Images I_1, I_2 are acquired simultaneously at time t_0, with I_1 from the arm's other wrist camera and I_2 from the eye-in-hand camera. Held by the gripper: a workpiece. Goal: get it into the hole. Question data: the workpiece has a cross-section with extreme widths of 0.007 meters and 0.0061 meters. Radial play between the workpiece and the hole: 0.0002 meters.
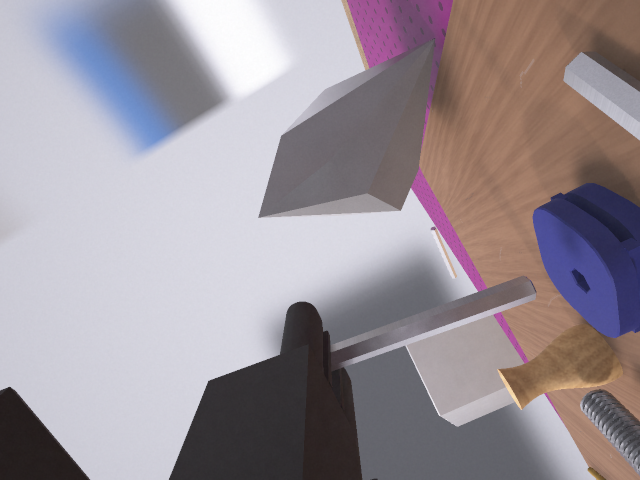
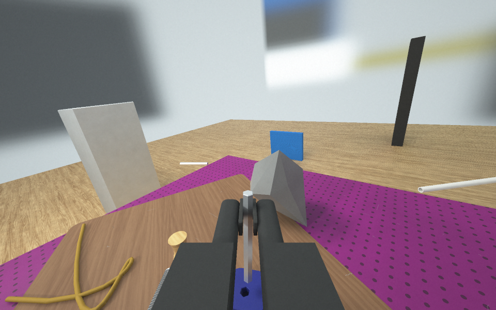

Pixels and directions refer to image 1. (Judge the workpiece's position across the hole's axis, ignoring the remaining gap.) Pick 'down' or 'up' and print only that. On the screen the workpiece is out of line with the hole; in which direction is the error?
up
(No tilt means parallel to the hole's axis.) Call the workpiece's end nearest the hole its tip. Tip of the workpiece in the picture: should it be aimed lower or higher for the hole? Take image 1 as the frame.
higher
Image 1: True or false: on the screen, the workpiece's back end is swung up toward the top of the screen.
True
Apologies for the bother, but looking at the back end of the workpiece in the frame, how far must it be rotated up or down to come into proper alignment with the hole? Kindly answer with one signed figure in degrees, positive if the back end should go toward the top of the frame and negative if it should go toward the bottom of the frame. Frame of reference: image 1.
-6°
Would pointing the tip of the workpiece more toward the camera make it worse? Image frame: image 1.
No
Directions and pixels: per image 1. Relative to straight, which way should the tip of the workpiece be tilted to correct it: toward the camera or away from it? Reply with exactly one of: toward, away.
toward
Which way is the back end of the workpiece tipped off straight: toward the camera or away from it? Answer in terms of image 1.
The back end is tipped toward the camera.
